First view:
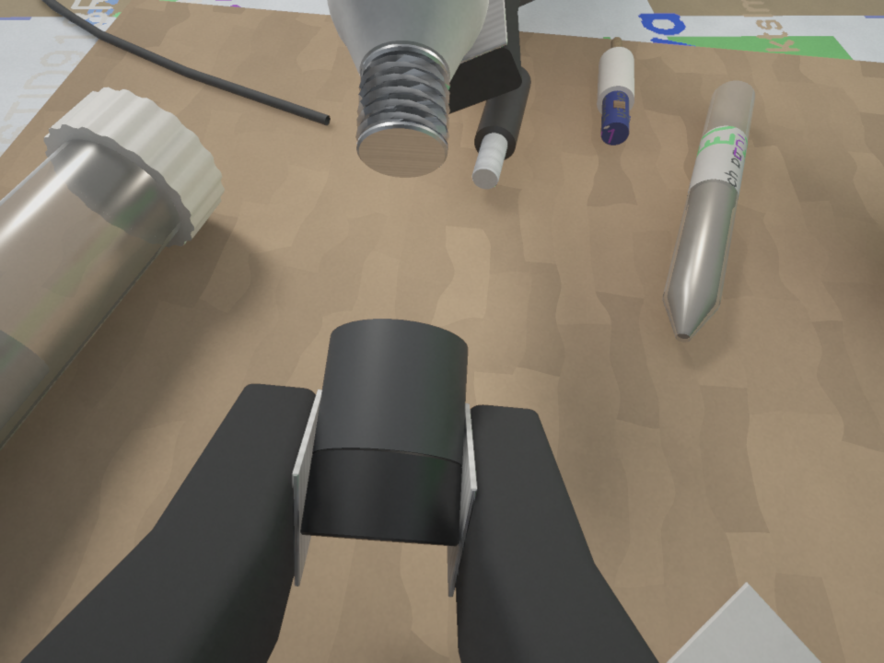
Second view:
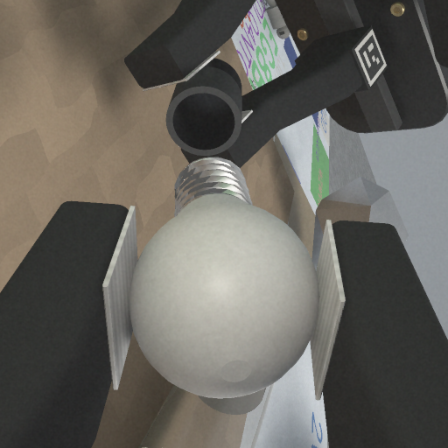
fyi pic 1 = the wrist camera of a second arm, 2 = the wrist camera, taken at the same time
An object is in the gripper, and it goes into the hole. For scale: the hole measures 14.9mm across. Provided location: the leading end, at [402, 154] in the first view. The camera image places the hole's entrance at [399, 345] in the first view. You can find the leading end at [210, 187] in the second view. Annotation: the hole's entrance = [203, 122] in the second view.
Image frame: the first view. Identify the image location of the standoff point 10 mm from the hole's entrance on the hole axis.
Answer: [406, 278]
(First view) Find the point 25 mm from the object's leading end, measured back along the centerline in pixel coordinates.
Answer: [407, 17]
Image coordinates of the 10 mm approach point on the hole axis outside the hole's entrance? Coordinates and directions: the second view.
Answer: [200, 139]
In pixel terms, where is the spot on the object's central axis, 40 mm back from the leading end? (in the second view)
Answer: [233, 349]
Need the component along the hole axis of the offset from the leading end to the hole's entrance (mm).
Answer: 29.0 mm
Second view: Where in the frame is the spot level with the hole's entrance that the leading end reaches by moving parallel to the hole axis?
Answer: [217, 126]
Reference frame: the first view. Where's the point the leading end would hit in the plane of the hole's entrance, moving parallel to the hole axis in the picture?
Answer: [380, 337]
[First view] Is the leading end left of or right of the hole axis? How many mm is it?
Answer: left, 2.5 mm
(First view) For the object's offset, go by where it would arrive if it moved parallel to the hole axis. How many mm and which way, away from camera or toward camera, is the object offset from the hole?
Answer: 2.3 mm toward the camera.
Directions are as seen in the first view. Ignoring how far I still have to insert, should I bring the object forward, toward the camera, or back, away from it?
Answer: I should bring it back.
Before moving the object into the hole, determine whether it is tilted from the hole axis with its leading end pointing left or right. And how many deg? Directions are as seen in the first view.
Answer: right, 4 degrees
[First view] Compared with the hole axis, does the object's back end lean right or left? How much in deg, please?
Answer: left, 4 degrees
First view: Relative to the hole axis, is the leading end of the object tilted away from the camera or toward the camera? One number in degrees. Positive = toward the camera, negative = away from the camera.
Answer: -6
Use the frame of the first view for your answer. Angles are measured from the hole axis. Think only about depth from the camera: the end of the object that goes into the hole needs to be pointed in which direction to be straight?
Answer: Toward the camera
